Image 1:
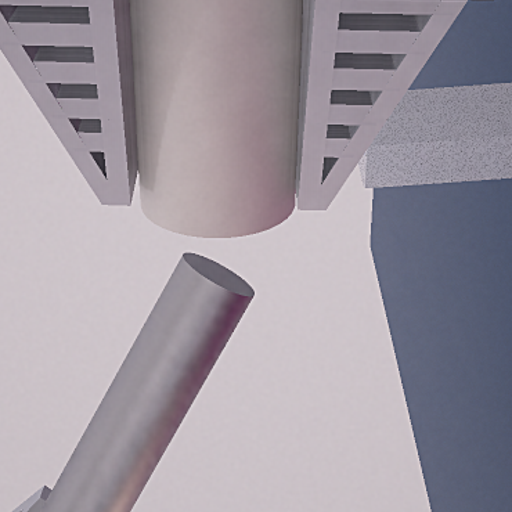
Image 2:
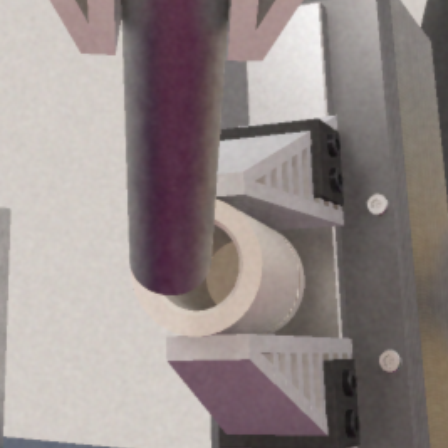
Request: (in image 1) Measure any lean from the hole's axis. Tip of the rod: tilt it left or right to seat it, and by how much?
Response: Left by 29°

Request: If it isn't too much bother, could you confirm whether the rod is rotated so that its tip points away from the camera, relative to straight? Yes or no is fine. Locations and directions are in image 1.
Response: Yes

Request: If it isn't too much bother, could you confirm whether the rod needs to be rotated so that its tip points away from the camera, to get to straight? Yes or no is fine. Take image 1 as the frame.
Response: No

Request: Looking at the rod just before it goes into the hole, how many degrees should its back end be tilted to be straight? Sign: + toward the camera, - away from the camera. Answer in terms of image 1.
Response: -16°
